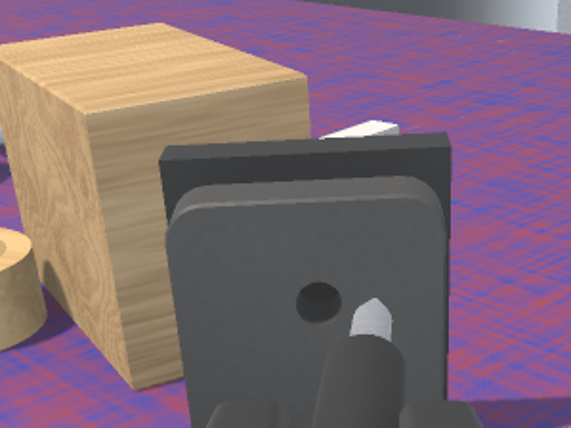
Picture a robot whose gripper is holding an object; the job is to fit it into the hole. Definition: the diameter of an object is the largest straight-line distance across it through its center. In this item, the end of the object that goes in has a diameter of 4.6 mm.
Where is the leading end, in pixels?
(375, 300)

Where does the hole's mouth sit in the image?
(319, 304)

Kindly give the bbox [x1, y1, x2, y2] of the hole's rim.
[295, 282, 342, 325]

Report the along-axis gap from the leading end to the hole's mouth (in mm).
7.9 mm

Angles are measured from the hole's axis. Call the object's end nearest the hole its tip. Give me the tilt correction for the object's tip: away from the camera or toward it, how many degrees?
Toward the camera, 3°

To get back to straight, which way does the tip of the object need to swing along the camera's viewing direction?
Toward the camera

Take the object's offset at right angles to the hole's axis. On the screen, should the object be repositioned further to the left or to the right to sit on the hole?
It should be repositioned further to the left.

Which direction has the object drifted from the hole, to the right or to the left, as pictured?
It has drifted to the right.

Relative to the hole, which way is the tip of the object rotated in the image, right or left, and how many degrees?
Right, 5 degrees

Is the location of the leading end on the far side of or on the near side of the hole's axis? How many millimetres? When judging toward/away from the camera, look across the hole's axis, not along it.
Near side, 3.7 mm

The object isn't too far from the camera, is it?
No, it isn't.
